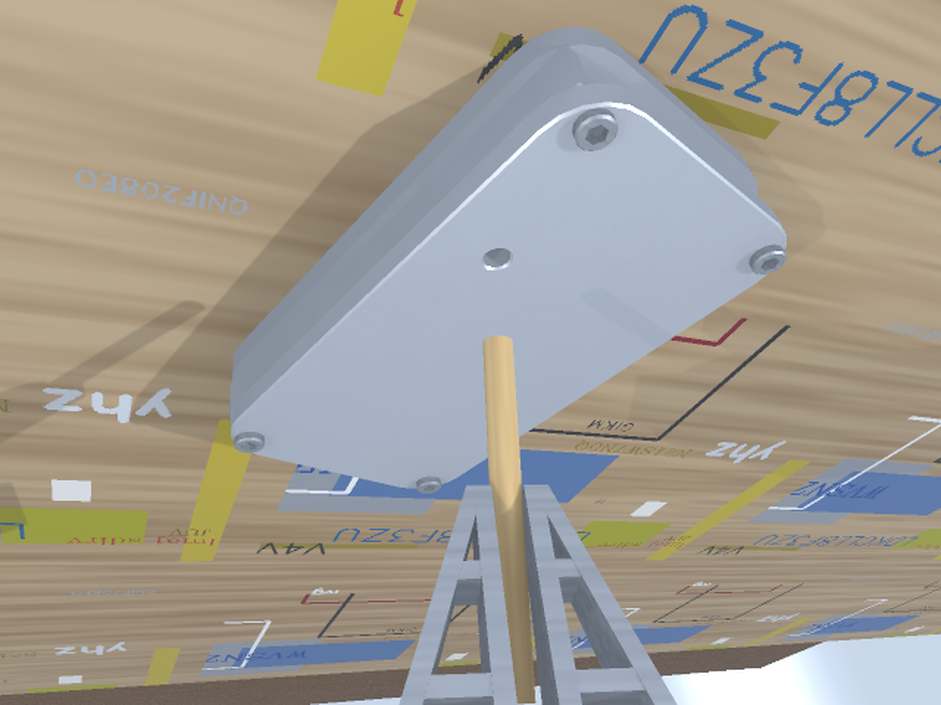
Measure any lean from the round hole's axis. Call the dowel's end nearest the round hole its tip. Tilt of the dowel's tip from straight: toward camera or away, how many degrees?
Toward, 10°

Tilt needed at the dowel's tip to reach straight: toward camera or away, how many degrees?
Away, 10°

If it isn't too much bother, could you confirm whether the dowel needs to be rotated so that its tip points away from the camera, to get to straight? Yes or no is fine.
Yes

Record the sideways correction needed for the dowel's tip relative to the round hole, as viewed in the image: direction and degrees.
Left, 9°

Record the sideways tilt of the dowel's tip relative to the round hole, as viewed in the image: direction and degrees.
Right, 9°

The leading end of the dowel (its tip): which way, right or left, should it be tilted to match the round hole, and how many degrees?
Left, 9°

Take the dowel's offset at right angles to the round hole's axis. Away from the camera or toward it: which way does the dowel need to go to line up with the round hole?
away

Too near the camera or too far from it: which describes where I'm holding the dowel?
Too near the camera.

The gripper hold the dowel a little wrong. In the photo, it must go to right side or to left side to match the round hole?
Right side

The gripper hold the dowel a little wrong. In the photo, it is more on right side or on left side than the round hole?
Left side
